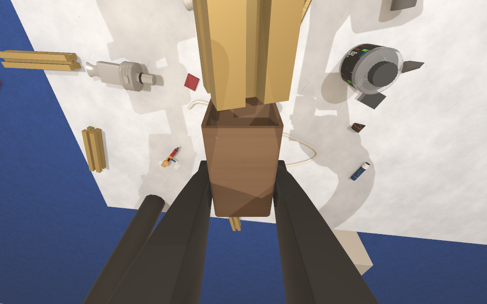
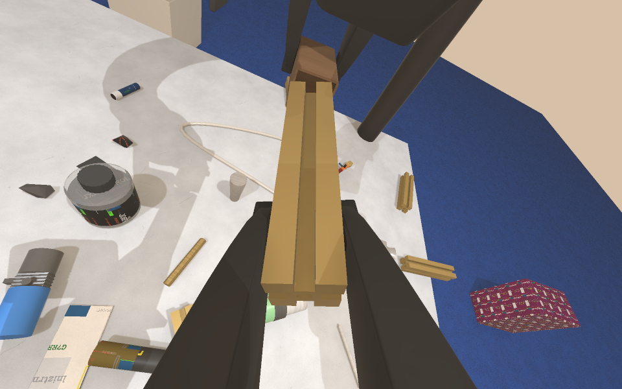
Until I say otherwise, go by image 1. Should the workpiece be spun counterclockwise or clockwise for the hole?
Clockwise
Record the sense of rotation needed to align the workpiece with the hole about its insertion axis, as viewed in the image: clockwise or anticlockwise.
clockwise
